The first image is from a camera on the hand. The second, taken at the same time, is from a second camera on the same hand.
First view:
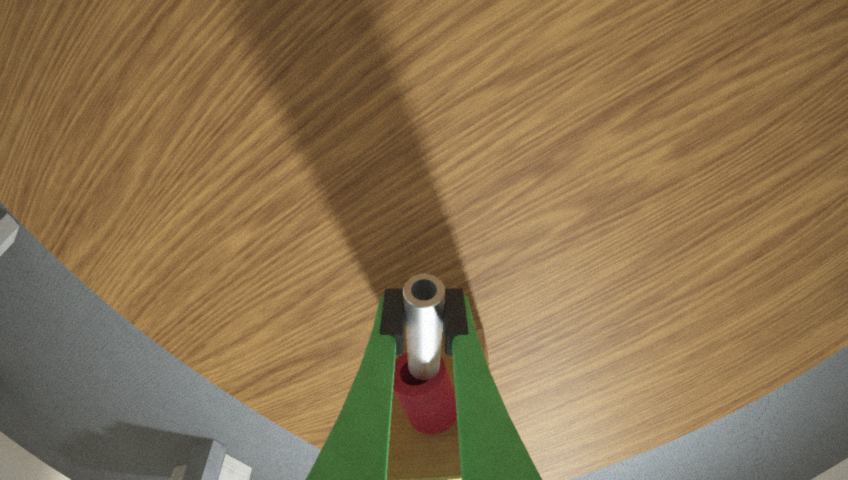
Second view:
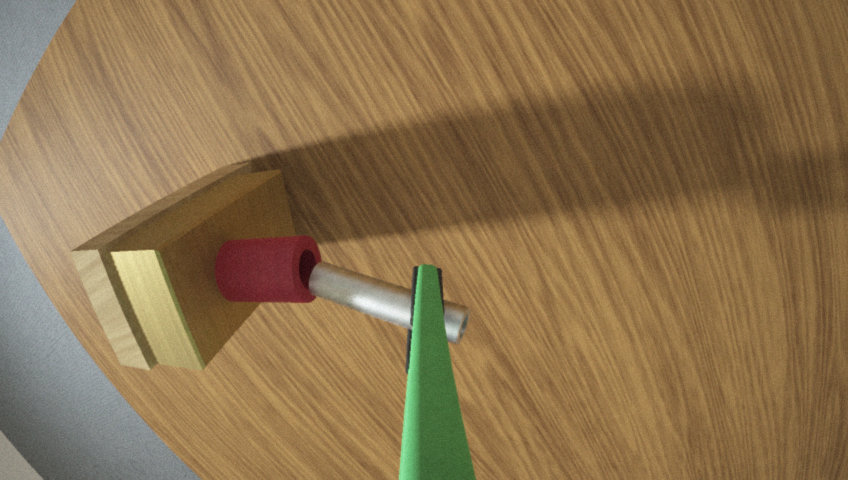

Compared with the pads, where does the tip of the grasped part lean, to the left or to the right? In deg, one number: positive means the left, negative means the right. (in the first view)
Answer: 0
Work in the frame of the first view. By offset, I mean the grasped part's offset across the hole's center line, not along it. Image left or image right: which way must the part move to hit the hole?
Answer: Image left
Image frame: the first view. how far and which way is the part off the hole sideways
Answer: 3.1 mm right
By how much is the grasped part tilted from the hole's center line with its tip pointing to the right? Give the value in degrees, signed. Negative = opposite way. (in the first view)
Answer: -8
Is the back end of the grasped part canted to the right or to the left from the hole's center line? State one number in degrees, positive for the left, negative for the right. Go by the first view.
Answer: -8
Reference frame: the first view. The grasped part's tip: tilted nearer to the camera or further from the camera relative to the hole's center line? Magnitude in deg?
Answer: 16 degrees further
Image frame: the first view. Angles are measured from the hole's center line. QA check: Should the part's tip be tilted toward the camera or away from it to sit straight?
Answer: The tip should be tilted 16° toward the camera.
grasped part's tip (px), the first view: [424, 365]
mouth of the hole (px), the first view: [416, 371]
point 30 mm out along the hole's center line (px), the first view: [392, 312]
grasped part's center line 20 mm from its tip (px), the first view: [424, 337]
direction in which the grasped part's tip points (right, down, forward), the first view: [0.00, 0.65, 0.76]
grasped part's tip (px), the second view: [318, 278]
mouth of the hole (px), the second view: [308, 269]
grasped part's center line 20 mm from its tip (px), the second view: [377, 298]
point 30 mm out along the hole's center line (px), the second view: [405, 266]
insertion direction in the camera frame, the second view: [-0.98, 0.05, 0.21]
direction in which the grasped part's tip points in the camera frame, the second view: [-0.92, -0.25, 0.31]
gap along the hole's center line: 2.8 mm
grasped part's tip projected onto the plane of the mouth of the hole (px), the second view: [310, 278]
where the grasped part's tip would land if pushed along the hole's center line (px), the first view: [425, 370]
